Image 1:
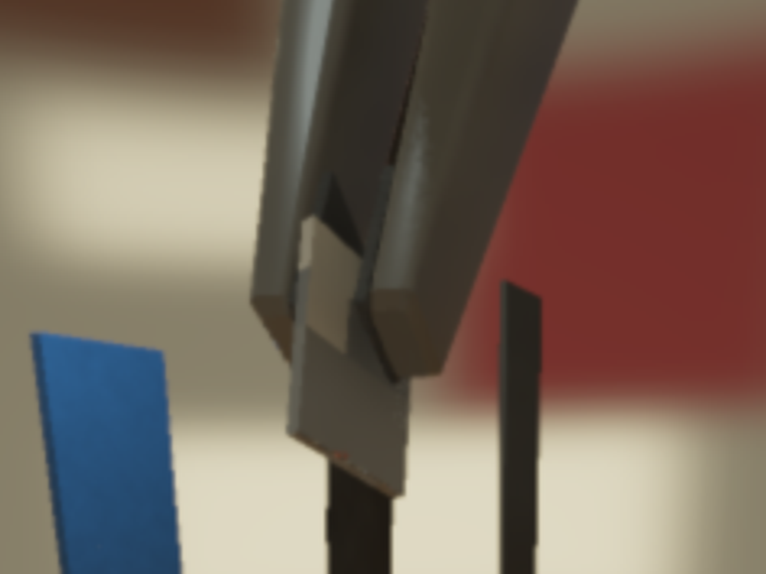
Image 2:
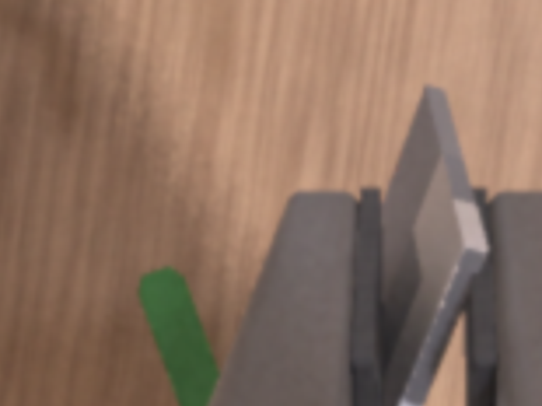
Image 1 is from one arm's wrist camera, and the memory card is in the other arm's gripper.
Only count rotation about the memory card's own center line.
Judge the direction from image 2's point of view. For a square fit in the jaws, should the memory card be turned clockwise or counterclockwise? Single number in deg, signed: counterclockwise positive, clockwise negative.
19
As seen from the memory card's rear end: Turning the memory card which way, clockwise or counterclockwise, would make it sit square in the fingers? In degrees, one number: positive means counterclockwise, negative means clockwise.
19
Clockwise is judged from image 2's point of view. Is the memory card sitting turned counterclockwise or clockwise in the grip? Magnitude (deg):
clockwise, 19 degrees
